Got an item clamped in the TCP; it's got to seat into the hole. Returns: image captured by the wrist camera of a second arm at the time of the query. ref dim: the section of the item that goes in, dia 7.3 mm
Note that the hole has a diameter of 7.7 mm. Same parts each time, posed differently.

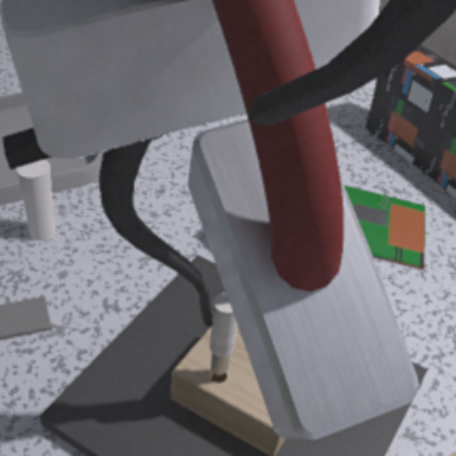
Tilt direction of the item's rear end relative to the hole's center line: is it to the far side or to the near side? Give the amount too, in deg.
0°
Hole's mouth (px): (218, 375)
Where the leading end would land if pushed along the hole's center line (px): (218, 375)

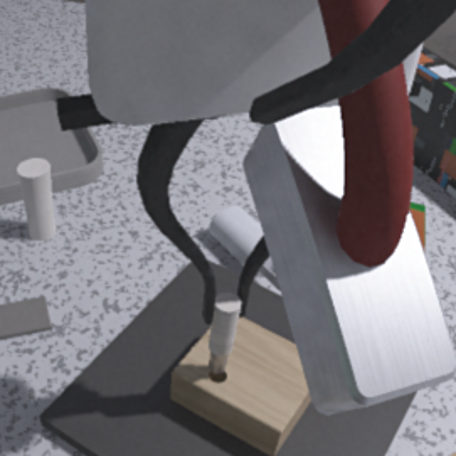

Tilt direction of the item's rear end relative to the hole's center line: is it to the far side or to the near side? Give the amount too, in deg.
0°
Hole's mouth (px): (218, 375)
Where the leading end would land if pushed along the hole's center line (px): (216, 371)

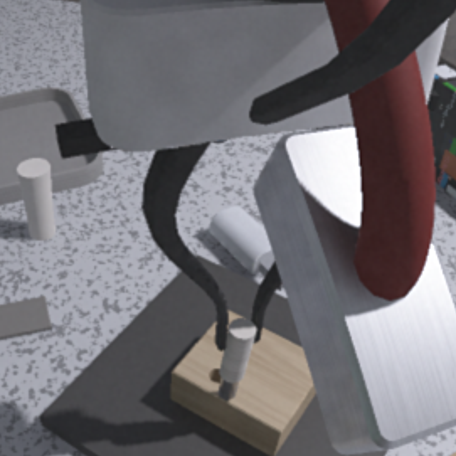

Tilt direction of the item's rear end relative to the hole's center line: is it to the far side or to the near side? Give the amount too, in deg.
Far side, 1°
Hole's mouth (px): (218, 375)
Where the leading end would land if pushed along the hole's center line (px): (226, 397)

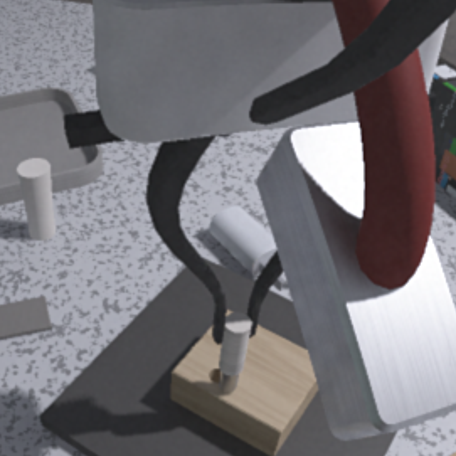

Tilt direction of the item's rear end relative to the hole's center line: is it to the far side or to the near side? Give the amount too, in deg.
0°
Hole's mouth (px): (218, 375)
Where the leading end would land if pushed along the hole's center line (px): (227, 387)
